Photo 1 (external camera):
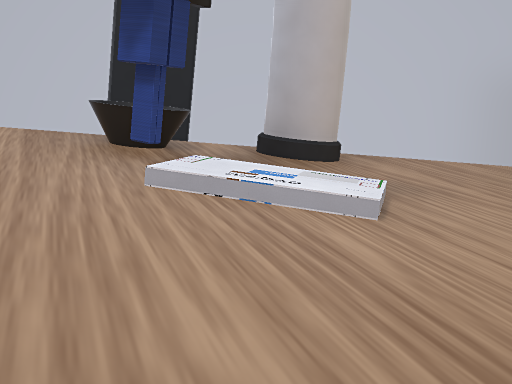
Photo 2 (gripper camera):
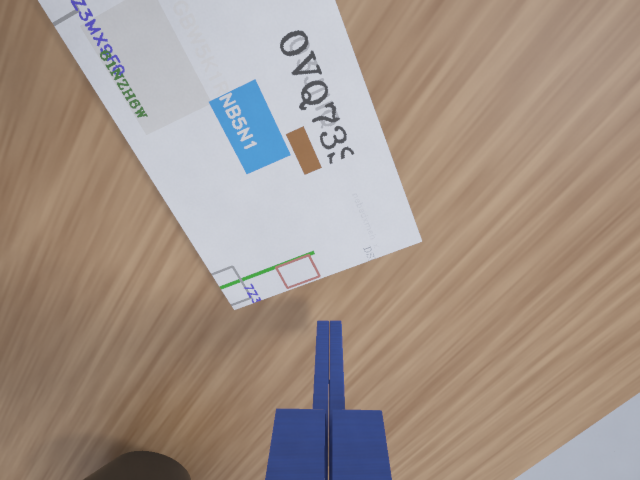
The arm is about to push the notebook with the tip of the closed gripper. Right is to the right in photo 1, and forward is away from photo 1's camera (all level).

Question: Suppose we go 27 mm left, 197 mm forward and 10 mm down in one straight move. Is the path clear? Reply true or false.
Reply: false
